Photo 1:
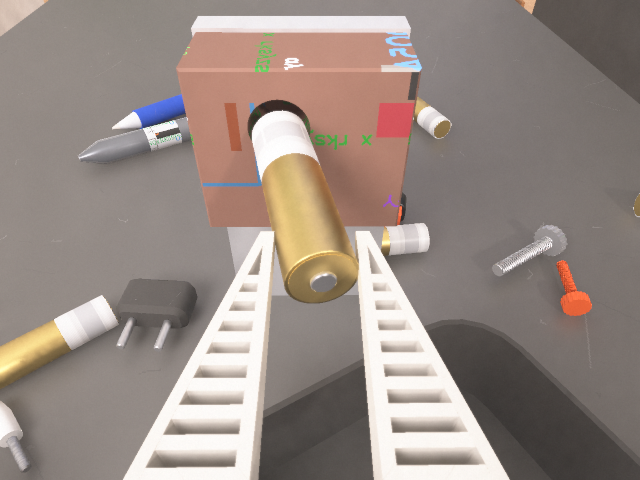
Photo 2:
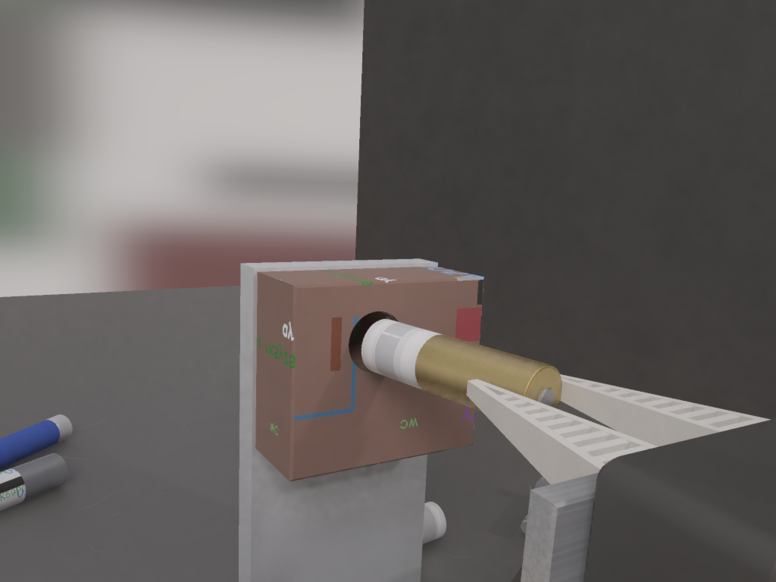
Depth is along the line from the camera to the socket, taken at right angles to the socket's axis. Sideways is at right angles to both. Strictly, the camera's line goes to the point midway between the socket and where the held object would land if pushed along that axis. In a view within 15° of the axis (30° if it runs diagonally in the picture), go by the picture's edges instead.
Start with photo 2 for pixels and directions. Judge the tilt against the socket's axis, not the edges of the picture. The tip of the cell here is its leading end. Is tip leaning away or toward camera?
toward
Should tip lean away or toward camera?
away
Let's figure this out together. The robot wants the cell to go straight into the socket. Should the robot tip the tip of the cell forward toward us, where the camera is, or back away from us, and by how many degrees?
Back away from us, 11.5 degrees.
